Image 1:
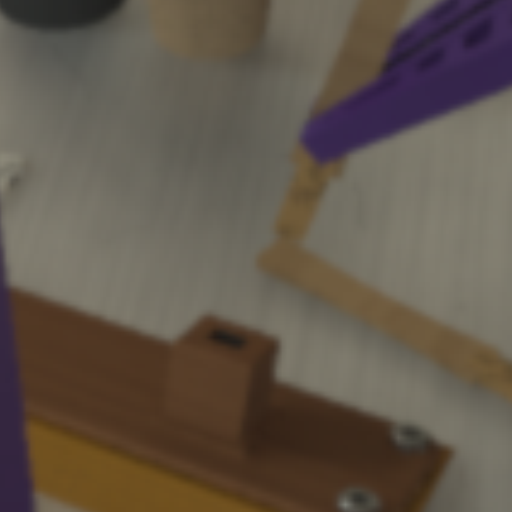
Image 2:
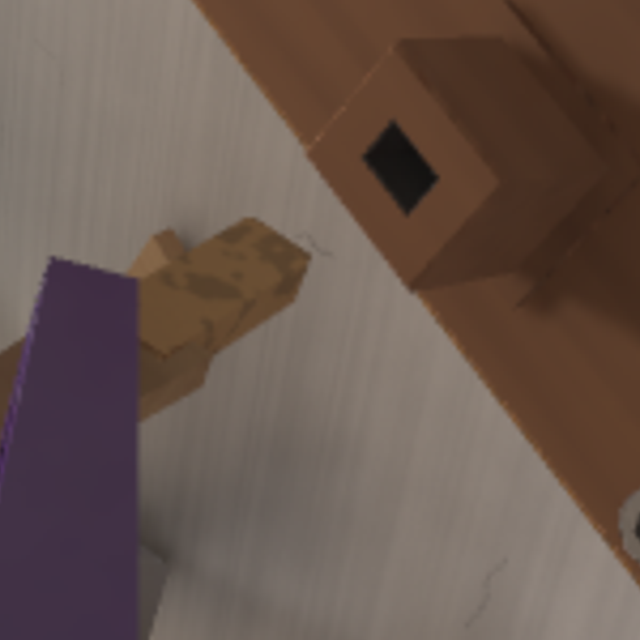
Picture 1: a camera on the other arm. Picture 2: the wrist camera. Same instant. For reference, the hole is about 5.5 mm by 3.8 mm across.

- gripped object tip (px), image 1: [289, 232]
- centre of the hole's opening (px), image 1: [227, 339]
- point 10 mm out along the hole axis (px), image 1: [236, 284]
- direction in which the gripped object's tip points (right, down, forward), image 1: [-0.26, 0.69, 0.67]
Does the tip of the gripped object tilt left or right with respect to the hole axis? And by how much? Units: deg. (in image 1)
left, 10 degrees
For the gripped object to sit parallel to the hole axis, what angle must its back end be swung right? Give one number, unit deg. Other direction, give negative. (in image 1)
-10
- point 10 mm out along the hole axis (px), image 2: [314, 178]
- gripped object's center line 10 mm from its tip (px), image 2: [185, 313]
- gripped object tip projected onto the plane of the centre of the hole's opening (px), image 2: [463, 224]
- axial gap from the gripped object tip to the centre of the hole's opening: 20.9 mm
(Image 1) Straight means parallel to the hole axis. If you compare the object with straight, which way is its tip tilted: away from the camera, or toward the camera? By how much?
Away from the camera, 11 degrees
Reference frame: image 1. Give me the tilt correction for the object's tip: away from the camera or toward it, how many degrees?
Toward the camera, 11°
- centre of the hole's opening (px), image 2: [400, 167]
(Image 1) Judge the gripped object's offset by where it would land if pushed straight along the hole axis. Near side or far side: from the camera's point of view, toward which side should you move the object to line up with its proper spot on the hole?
Far side
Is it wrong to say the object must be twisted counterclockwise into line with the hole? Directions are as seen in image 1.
Yes
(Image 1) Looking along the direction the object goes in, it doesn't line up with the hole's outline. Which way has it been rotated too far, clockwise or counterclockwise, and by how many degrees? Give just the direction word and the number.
counterclockwise 14
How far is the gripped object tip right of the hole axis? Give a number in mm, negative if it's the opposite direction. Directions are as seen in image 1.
6.6
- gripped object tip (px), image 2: [278, 254]
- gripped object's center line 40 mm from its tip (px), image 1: [378, 15]
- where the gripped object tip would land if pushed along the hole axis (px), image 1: [268, 348]
